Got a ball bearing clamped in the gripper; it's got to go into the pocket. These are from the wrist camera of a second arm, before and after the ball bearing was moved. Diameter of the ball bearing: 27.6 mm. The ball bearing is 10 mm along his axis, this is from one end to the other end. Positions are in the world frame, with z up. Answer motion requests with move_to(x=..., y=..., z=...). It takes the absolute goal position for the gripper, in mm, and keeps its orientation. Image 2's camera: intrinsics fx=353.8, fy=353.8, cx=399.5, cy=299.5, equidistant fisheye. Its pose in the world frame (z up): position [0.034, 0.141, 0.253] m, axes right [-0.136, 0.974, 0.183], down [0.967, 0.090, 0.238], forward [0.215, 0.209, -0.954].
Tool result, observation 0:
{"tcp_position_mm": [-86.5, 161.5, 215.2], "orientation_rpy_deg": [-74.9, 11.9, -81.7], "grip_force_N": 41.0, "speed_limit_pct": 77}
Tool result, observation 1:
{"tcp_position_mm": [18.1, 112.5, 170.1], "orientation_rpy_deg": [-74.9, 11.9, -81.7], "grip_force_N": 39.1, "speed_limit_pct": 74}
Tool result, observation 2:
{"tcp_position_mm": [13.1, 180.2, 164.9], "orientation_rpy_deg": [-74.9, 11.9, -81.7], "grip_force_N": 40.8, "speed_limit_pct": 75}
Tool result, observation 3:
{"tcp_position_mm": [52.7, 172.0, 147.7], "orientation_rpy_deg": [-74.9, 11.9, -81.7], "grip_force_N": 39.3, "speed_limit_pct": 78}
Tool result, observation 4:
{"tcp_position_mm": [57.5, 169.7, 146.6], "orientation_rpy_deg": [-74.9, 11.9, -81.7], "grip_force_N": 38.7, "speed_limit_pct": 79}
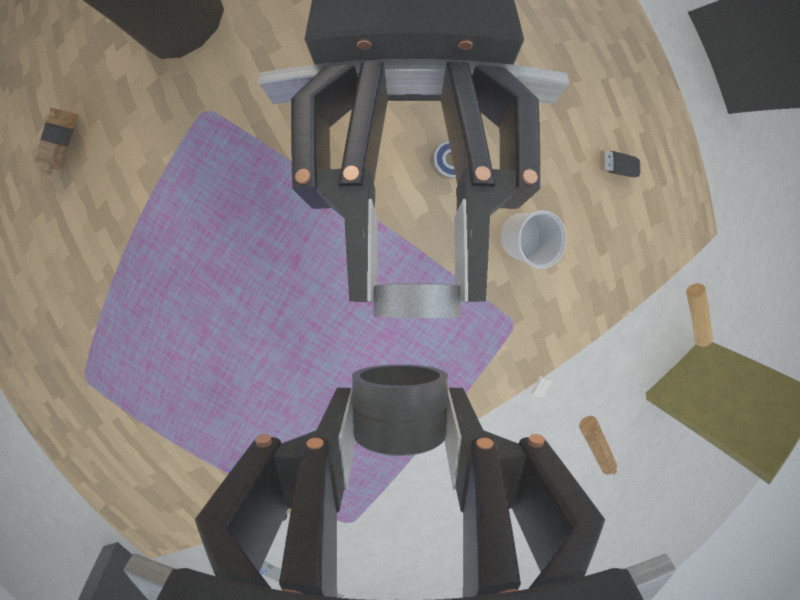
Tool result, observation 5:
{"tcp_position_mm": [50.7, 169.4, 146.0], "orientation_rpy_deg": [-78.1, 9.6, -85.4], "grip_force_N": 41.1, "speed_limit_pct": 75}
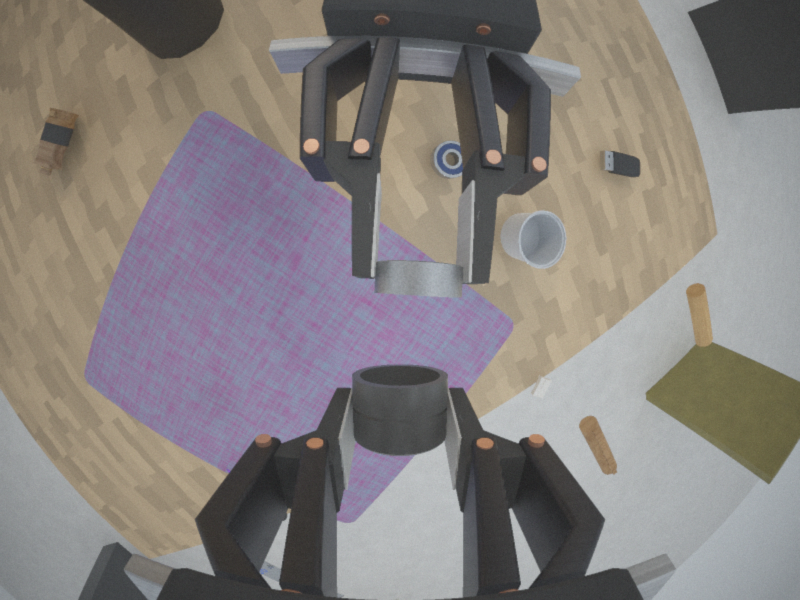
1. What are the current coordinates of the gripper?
[50.7, 169.4, 146.0]
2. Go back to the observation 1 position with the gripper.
move_to(x=18.1, y=112.5, z=170.1)
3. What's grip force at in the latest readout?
41.1 N
